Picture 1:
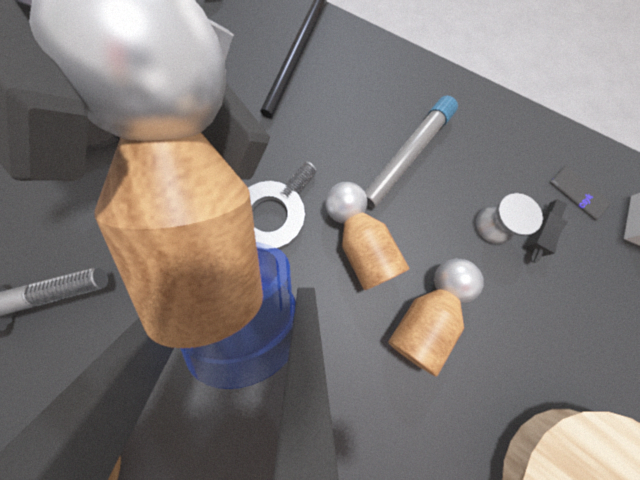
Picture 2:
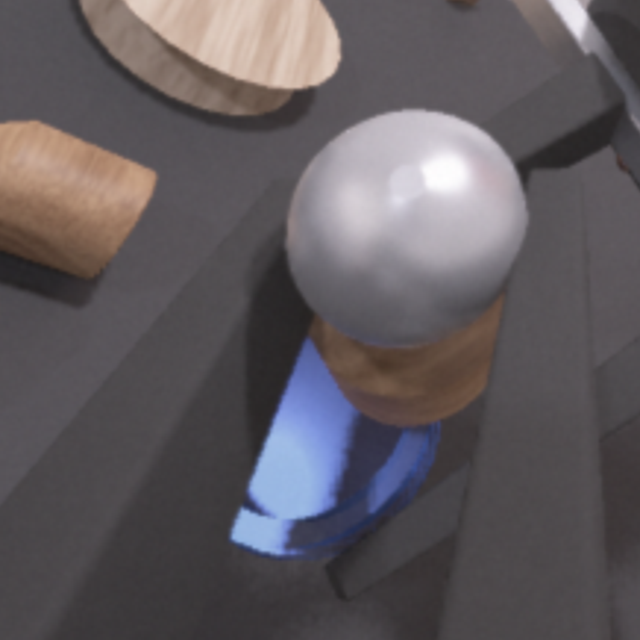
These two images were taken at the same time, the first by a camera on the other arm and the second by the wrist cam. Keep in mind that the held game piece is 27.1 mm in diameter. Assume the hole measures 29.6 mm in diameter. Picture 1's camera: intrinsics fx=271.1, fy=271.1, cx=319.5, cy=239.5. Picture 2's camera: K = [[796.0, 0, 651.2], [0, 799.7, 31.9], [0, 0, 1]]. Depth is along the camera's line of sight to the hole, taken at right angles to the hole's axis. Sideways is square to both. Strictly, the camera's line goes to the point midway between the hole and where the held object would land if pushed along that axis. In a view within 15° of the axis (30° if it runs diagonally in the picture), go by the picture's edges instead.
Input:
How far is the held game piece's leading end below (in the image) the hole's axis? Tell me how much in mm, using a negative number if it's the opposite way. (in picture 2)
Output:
-10.4
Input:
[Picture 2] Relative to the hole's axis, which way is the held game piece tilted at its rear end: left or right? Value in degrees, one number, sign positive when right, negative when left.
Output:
-0.6
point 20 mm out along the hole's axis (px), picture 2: [290, 379]
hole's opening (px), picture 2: [308, 403]
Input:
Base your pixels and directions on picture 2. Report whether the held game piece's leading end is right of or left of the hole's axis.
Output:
right
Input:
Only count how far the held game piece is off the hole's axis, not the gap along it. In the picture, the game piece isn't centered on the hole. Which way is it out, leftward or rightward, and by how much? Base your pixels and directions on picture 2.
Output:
Rightward, 14.6 mm
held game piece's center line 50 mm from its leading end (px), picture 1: [143, 61]
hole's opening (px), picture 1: [230, 270]
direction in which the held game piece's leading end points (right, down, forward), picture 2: [-0.22, 0.53, 0.82]
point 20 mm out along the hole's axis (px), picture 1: [218, 211]
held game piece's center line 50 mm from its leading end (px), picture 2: [411, 224]
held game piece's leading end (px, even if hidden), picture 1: [207, 303]
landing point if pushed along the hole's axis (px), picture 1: [210, 313]
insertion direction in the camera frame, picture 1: [0.00, 0.86, 0.50]
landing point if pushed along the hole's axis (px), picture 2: [419, 335]
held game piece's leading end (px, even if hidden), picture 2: [419, 331]
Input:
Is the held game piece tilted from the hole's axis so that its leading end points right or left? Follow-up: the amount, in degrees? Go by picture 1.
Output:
left, 0.5°
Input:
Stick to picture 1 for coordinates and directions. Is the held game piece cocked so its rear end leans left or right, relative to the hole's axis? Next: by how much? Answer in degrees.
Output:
right, 0.5°
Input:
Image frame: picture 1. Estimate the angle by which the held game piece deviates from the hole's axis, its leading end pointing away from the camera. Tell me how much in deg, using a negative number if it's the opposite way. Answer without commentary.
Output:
-0.3
